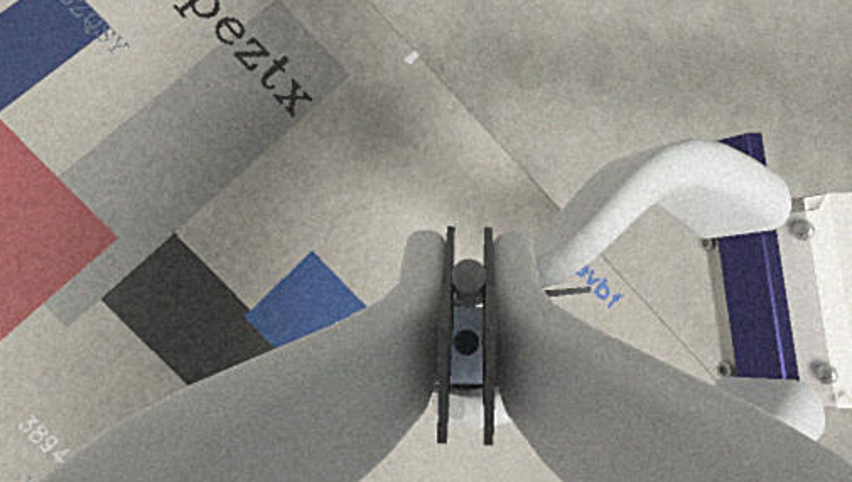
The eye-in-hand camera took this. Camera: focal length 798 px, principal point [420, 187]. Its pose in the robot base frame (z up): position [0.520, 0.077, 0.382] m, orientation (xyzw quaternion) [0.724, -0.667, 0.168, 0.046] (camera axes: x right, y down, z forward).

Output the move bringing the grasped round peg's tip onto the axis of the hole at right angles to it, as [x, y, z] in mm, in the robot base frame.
[-8.2, 0.1, 0.0]
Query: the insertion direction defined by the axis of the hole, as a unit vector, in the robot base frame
[0.00, -0.39, -0.92]
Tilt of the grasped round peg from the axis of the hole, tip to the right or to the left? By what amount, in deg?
left, 2 degrees
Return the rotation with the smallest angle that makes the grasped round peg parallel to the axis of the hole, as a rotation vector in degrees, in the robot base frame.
[-2, -1, 0]
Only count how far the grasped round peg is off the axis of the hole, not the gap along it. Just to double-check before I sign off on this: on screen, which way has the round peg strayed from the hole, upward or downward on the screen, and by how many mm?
Upward, 8 mm
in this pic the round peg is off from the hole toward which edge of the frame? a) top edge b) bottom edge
a
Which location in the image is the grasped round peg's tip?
[468, 295]
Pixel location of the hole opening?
[466, 342]
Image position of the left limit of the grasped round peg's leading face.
[455, 295]
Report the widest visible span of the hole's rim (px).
27 px
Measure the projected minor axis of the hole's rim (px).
26 px
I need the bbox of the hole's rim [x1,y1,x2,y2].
[453, 329, 479, 355]
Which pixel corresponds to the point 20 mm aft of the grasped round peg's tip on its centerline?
[468, 287]
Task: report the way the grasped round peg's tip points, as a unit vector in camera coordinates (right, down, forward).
[0.06, 0.20, 0.98]
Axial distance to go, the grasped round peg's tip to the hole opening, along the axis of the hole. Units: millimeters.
Hard to tell when looking along the axis: about 0 to 9 mm. A side view would help.
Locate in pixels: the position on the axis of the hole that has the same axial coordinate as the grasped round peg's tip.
[465, 342]
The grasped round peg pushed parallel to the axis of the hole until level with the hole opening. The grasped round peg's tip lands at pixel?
[468, 296]
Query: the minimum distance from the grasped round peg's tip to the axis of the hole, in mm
8 mm
